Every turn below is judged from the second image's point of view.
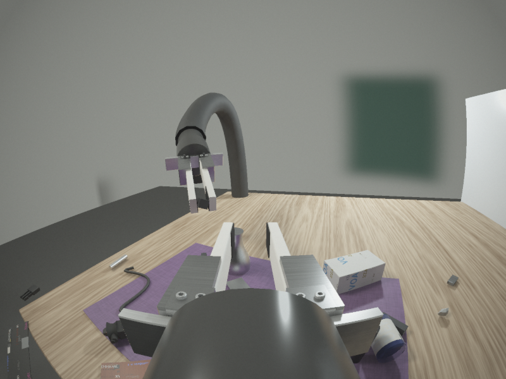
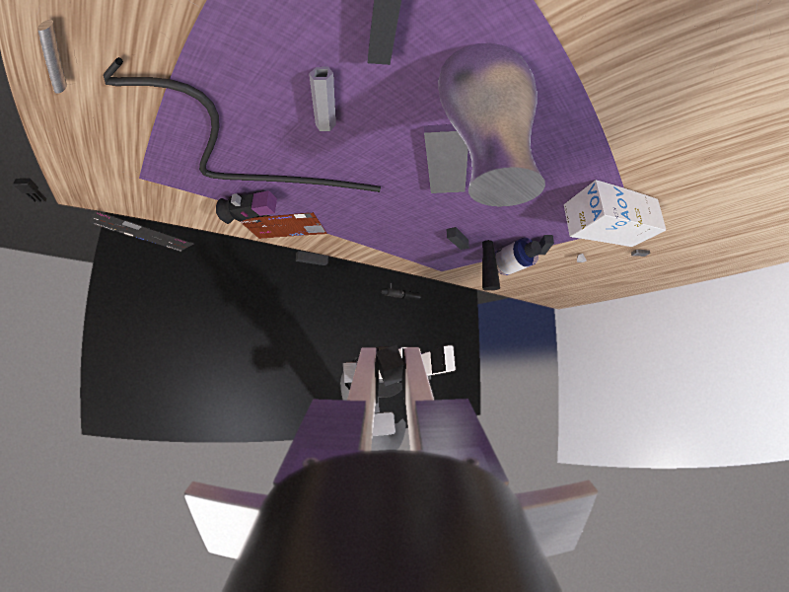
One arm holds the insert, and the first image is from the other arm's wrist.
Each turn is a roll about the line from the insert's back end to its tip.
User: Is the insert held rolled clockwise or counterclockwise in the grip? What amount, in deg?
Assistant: Counterclockwise, 20°
